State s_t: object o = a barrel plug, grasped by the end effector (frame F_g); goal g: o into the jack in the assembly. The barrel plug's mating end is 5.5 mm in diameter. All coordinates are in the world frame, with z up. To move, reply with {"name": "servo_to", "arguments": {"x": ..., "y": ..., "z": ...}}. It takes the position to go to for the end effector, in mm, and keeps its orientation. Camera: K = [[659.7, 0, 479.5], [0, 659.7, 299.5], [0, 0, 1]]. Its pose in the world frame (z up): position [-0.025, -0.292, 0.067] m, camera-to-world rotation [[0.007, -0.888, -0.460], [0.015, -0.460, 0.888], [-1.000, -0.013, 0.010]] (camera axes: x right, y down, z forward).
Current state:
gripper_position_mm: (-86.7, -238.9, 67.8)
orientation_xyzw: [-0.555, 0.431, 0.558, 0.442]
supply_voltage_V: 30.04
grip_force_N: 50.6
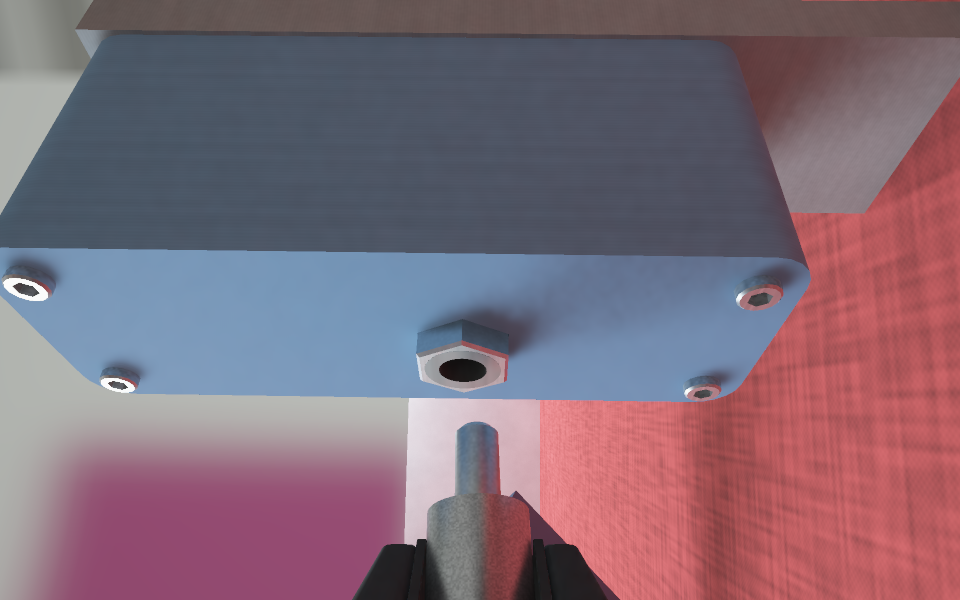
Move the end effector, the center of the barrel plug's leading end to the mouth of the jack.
{"name": "servo_to", "arguments": {"x": -79.3, "y": -236.8, "z": 69.6}}
